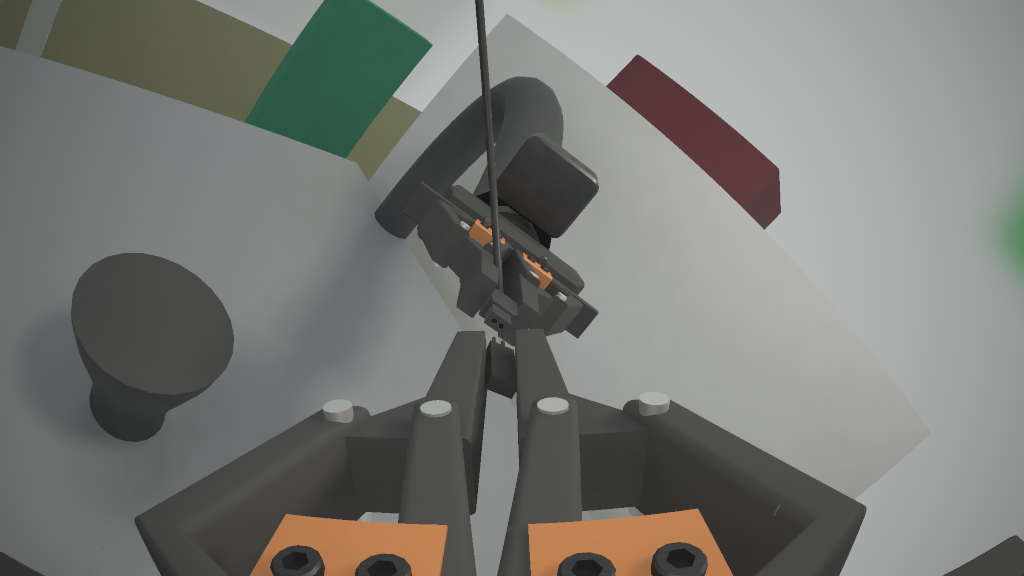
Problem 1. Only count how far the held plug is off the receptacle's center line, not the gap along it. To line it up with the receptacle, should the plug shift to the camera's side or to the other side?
the other side

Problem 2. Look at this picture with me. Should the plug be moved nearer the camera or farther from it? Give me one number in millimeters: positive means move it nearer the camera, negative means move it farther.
-0.8 mm

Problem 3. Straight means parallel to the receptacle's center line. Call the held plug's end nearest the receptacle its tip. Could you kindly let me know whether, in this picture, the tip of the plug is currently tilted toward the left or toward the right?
The tip is tilted toward the left.

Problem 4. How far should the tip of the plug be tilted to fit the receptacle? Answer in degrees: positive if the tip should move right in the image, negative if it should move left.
+2.4°

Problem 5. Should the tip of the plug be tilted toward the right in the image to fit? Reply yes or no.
yes

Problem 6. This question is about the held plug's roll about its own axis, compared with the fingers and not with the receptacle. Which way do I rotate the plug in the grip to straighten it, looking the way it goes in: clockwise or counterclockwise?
counterclockwise

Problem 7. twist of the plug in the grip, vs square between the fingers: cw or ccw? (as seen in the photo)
cw

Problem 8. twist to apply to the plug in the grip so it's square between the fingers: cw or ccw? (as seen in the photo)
ccw

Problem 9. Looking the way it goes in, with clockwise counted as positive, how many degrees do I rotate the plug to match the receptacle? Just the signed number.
+11.5

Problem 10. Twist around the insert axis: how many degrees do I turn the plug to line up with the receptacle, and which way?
11.5°, clockwise

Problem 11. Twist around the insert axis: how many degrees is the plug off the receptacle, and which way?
11.5°, counterclockwise
